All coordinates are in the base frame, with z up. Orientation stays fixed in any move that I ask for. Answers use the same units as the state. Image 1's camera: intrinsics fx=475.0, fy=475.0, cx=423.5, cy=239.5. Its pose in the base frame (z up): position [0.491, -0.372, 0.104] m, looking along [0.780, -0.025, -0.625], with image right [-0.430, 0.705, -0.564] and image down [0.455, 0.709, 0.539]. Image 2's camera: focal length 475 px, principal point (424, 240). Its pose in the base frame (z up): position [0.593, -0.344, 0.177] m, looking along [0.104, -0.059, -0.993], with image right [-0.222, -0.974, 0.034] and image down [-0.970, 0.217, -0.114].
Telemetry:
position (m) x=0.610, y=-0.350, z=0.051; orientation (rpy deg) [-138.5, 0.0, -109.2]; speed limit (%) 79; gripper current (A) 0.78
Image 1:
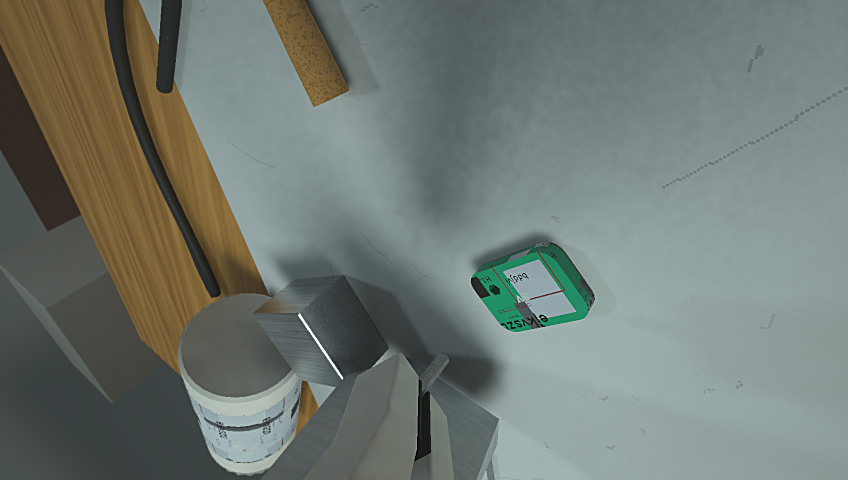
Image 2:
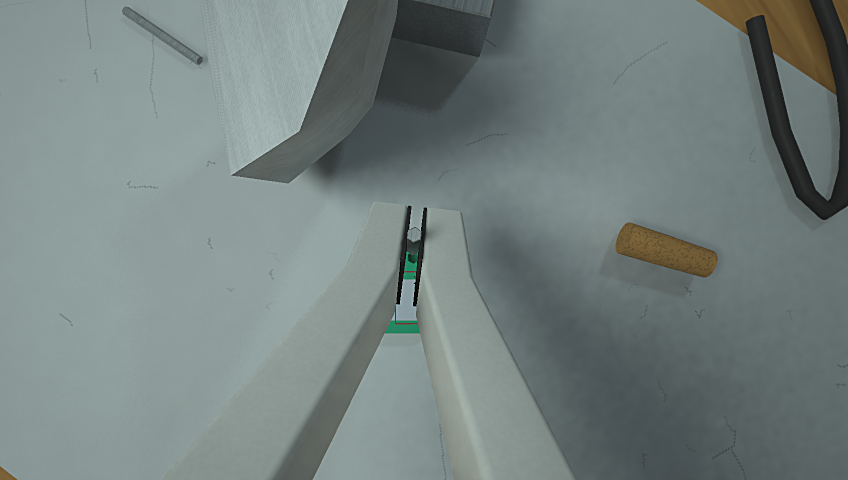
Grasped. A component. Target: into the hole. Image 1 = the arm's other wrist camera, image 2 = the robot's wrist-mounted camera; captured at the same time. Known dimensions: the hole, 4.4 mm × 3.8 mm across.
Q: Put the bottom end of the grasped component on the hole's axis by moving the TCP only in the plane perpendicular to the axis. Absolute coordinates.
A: x=0.610, y=-0.351, z=0.051
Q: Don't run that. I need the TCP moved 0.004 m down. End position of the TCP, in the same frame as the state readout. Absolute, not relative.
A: x=0.610, y=-0.350, z=0.047
